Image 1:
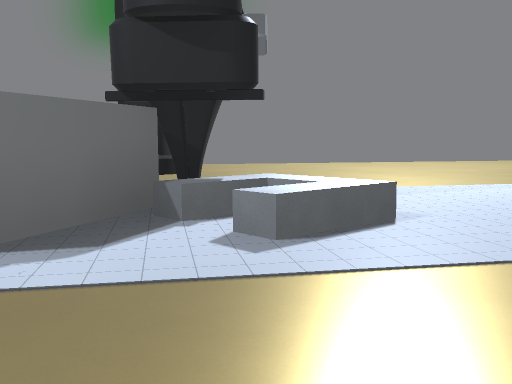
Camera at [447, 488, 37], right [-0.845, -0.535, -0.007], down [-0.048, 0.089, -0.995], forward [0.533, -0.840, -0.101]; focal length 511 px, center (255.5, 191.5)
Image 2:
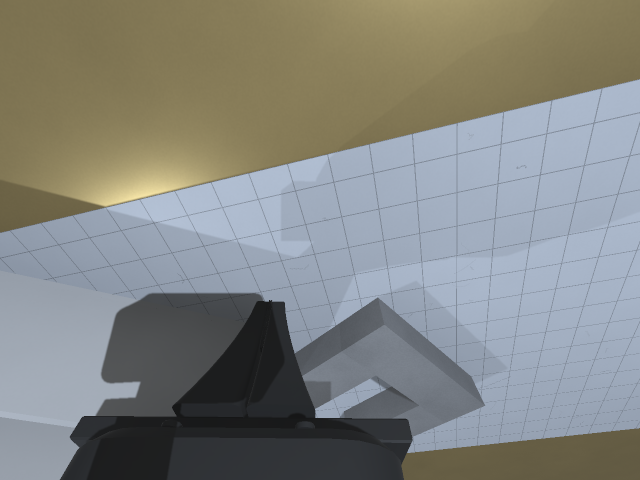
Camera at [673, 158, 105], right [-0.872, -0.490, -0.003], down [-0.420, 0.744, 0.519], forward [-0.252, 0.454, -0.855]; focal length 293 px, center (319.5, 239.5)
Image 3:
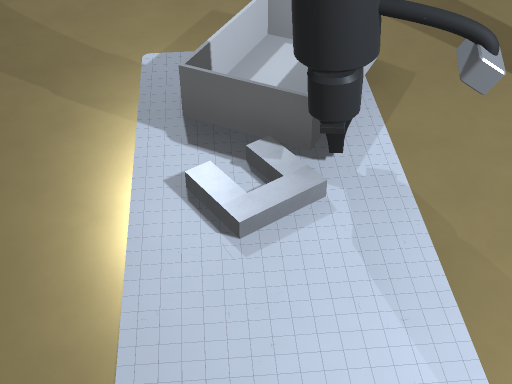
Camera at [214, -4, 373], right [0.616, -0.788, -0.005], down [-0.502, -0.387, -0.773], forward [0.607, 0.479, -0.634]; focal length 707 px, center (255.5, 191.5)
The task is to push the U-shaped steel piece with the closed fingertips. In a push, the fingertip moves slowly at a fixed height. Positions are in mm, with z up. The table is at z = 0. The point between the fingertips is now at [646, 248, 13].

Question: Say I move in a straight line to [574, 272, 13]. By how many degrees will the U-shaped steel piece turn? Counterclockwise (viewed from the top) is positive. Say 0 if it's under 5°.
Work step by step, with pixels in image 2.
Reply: The push goes from [271, 309] to [377, 387].
In image 2, it goes mostly right.
The center of mass is at [381, 382]. Projected to the push's height, it's at [383, 390].
The push's line passes through the center of mass.
Pushing right, through the center of mass, slides it with almost no turn.
Answer: 0

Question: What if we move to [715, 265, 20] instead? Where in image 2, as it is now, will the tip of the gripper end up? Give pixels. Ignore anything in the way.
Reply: [84, 286]

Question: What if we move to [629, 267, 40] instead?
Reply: [282, 404]

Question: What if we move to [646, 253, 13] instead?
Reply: [267, 316]
